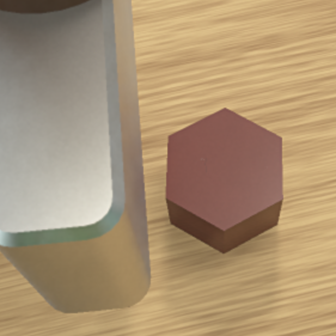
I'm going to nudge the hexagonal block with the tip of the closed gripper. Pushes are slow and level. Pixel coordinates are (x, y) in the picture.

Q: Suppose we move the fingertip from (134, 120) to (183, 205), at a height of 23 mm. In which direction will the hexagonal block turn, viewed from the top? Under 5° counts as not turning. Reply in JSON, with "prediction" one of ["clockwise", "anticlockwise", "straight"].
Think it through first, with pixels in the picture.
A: In the picture, it goes mostly down.
The center of mass is at (224, 181). Projected to the push's height, it's at (224, 174).
The push's line passes left of the center of mass.
Pushing down, left of the center of mass, turns it counterclockwise.
Answer: {"prediction": "anticlockwise"}
